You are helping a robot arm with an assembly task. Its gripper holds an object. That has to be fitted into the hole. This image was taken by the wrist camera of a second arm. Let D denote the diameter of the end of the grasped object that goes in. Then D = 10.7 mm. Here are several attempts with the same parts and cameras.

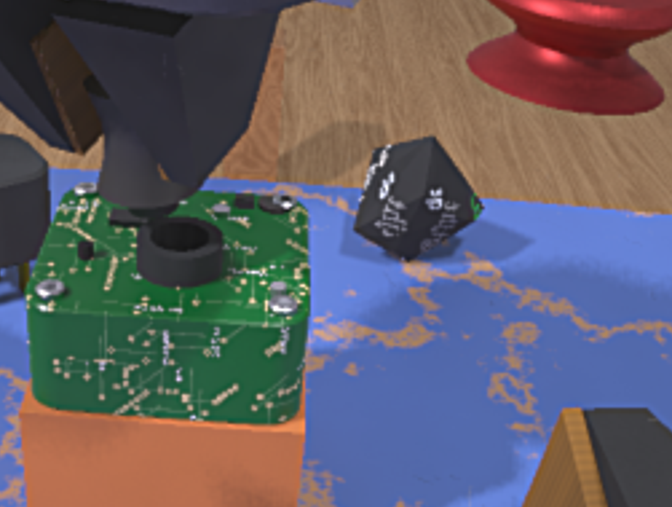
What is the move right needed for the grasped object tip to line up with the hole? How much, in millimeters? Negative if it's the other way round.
5.5
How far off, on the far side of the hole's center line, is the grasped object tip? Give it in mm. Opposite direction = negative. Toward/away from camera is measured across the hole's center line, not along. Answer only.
2.8
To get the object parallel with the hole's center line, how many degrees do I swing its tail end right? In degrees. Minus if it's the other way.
5.7
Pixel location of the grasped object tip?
[153, 206]
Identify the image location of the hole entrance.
[180, 236]
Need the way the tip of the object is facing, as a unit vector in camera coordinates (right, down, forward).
[0.07, 0.83, 0.55]

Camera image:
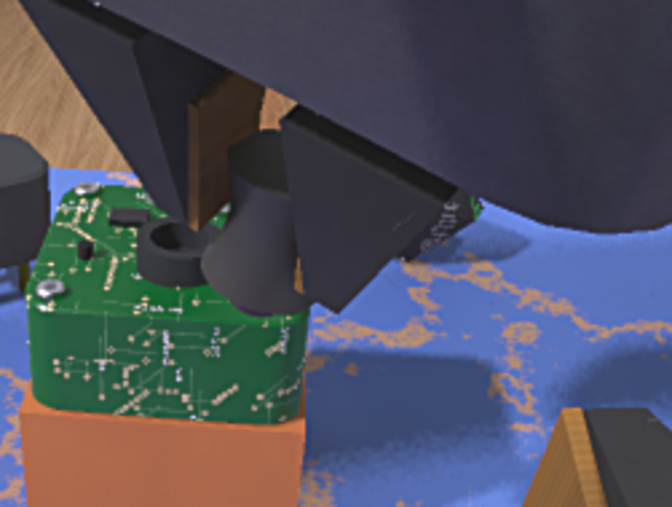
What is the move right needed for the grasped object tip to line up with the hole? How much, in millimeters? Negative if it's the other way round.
-14.8
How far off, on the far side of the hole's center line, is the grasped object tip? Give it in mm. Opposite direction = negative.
-29.7
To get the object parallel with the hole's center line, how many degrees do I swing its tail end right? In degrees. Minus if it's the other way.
-8.9
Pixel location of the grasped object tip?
[256, 298]
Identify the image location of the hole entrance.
[180, 236]
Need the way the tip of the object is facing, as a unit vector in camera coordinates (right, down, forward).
[-0.18, 0.77, 0.61]

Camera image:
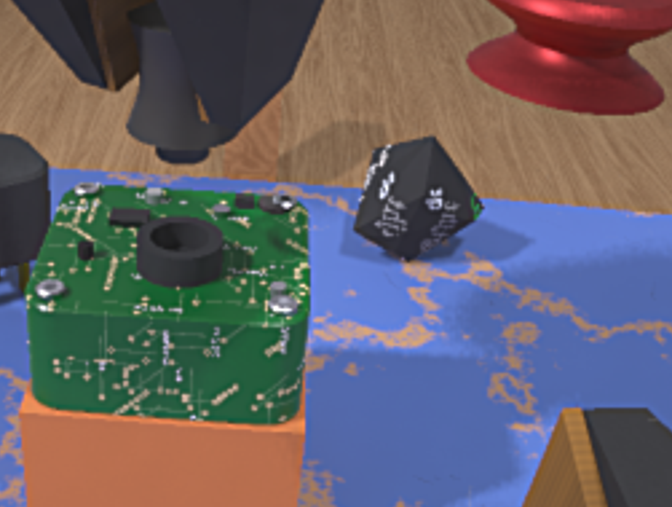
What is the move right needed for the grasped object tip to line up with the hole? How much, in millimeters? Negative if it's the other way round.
0.0
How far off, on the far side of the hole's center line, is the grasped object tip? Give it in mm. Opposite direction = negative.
0.0
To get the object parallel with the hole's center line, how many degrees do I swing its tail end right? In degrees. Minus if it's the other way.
0.0
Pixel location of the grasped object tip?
[182, 154]
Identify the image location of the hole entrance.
[180, 236]
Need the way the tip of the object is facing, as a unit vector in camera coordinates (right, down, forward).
[-0.03, 0.85, 0.53]

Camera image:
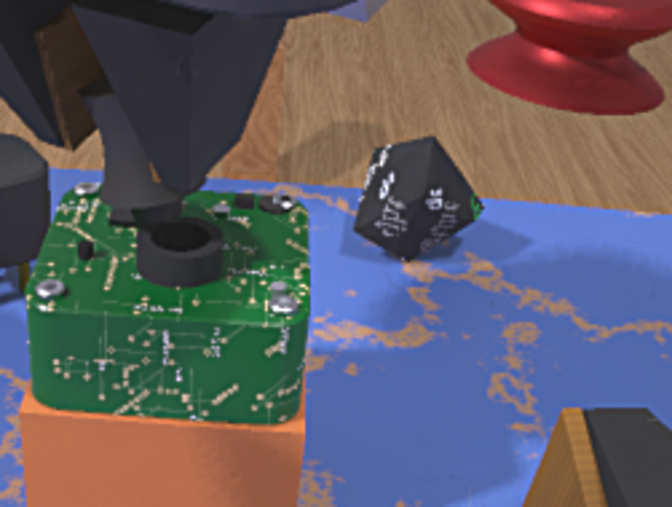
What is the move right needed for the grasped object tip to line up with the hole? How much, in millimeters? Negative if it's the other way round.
4.4
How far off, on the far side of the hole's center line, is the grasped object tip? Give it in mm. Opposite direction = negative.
3.4
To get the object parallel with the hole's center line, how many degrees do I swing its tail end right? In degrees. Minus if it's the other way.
11.1
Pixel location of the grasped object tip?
[158, 214]
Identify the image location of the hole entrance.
[180, 236]
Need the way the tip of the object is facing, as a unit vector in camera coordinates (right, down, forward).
[0.17, 0.89, 0.42]

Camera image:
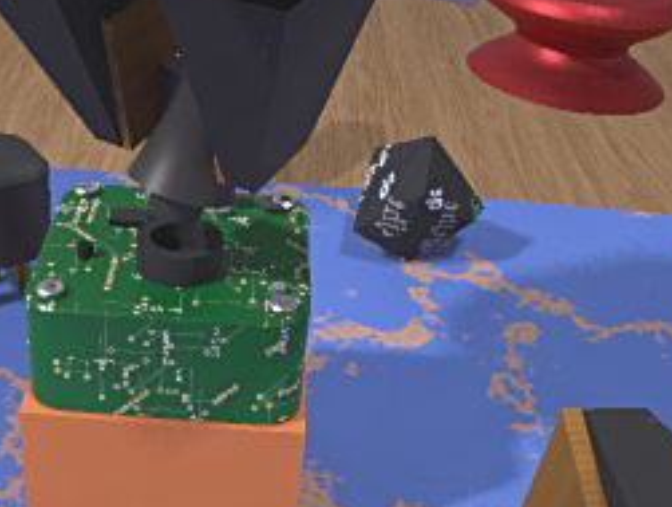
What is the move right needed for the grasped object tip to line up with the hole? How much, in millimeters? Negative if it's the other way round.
1.6
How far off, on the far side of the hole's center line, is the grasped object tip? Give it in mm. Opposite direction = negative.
-5.3
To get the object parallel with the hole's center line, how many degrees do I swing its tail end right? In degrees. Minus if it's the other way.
-15.0
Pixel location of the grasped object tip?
[172, 212]
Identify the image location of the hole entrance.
[180, 236]
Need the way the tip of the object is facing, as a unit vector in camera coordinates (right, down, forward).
[-0.28, 0.89, 0.36]

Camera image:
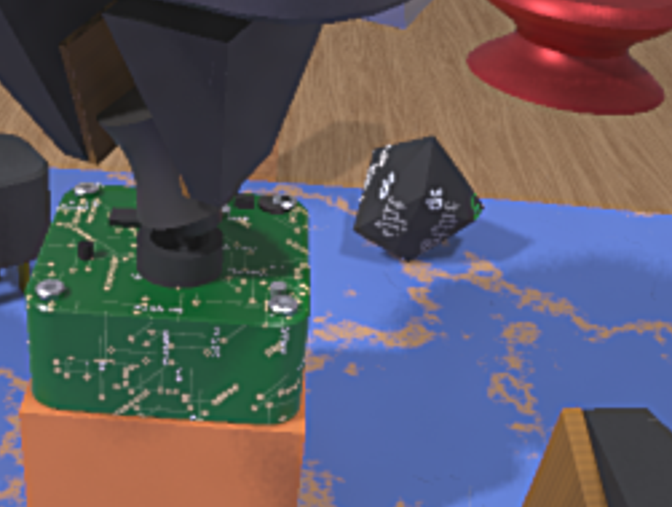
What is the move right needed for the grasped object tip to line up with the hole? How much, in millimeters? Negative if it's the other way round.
-3.6
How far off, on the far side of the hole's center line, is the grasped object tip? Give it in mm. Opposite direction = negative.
-0.7
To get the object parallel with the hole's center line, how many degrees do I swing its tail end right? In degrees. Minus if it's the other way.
20.9
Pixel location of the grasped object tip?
[198, 224]
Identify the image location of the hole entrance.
[180, 236]
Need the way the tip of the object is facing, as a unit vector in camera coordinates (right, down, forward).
[0.33, 0.82, 0.47]

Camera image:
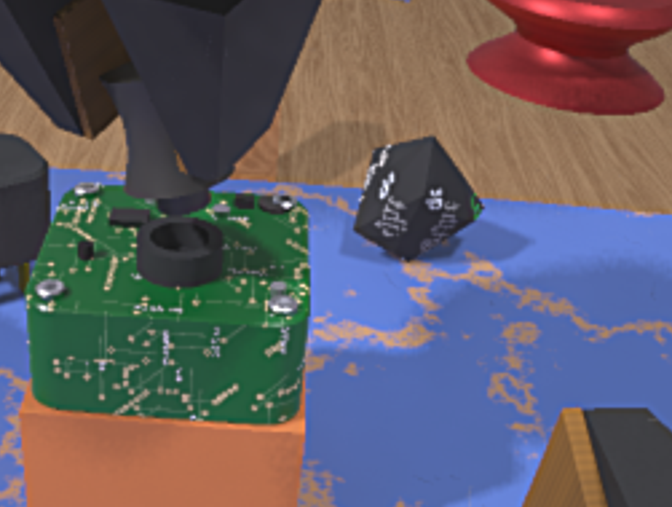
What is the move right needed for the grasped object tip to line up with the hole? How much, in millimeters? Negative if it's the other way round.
-0.8
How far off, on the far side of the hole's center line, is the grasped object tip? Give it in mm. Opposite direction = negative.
-4.9
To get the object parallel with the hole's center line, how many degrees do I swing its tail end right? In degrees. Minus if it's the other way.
12.3
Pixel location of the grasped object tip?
[184, 205]
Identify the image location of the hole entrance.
[180, 236]
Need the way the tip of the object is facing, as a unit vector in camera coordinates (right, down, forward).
[0.19, 0.90, 0.40]

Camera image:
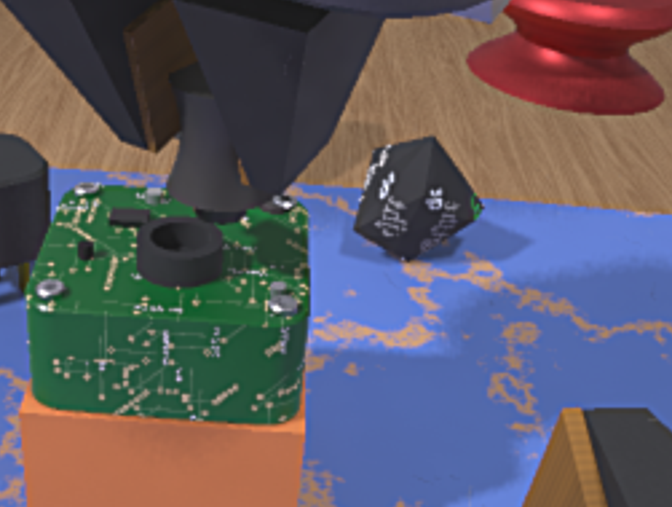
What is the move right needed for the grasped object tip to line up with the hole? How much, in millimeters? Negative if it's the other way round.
-7.8
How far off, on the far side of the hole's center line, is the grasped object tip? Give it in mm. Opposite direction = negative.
-1.1
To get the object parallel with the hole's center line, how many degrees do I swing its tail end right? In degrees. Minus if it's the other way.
-0.1
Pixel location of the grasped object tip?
[220, 212]
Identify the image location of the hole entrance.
[180, 236]
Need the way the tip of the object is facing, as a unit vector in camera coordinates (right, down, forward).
[-0.03, 0.85, 0.52]
